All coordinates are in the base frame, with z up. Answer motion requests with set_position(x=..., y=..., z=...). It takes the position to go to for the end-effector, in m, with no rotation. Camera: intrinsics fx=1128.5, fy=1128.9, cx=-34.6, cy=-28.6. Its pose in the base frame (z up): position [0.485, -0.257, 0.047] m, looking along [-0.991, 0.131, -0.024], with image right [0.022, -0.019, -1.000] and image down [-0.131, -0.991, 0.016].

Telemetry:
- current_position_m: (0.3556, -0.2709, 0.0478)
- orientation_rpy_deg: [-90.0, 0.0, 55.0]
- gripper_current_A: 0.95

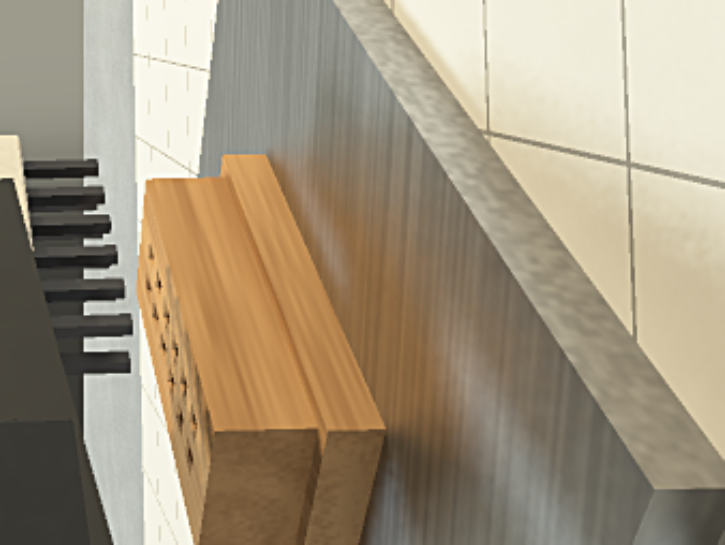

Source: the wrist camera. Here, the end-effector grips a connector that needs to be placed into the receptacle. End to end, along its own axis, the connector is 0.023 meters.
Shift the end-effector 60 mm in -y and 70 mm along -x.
set_position(x=0.2856, y=-0.3309, z=0.0478)
